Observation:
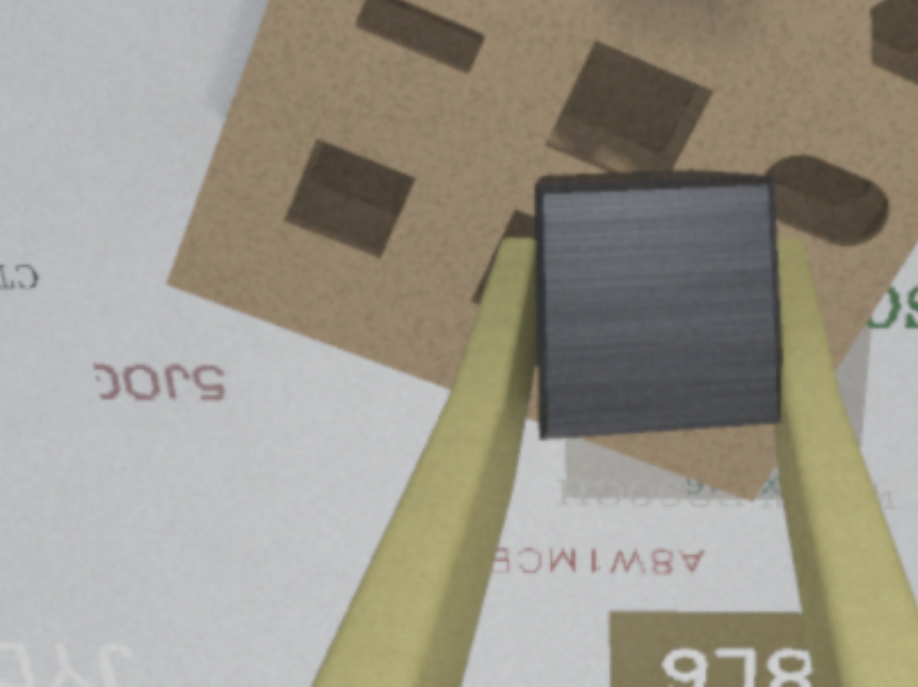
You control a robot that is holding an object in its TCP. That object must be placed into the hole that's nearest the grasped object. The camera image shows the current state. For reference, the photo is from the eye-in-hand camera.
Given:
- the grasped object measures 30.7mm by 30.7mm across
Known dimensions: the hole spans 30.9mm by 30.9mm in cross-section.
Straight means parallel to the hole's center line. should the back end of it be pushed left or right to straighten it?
left
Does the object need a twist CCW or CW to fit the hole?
It needs a 25.8° twist CW.
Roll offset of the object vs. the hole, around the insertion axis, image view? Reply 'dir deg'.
ccw 25.8
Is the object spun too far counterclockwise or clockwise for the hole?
Counterclockwise
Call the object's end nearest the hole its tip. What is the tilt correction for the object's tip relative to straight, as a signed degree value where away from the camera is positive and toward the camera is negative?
-29.4°
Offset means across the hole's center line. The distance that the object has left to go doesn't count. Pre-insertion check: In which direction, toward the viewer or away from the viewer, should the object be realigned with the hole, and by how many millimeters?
Toward the viewer, 6.0 mm
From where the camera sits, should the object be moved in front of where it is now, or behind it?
in front
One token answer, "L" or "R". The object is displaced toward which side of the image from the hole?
R
